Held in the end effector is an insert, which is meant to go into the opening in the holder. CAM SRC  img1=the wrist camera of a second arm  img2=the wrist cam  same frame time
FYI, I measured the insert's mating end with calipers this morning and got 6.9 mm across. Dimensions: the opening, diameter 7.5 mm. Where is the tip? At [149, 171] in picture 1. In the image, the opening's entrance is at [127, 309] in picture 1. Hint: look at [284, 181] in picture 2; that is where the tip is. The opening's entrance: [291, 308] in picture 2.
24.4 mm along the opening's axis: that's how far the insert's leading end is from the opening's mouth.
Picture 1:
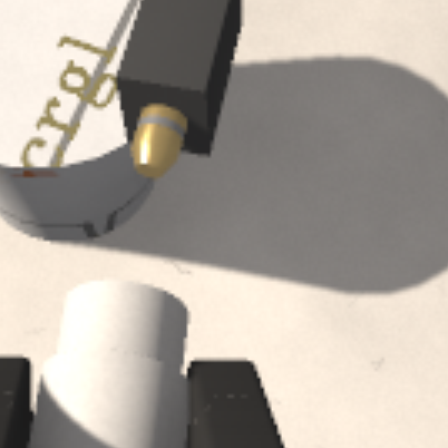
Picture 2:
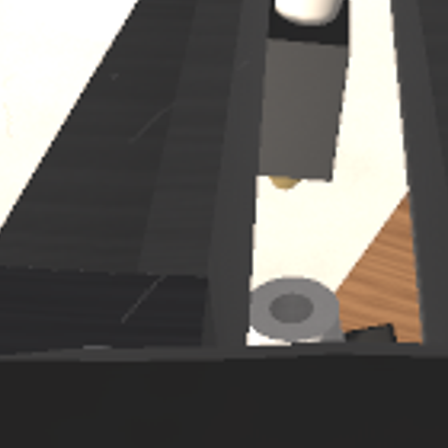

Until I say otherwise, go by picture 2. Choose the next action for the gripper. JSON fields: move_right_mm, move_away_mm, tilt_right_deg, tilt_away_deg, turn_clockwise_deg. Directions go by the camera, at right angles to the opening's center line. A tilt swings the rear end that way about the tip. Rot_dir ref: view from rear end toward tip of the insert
{"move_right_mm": 0.1, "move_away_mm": -4.8, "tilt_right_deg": -7, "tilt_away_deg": 5, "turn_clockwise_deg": 0}
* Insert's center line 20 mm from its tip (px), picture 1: [181, 58]
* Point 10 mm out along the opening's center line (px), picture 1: [136, 242]
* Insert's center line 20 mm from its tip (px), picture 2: [296, 84]
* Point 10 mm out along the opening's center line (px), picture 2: [289, 266]
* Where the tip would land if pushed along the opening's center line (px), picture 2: [290, 289]
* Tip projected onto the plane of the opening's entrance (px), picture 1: [127, 324]
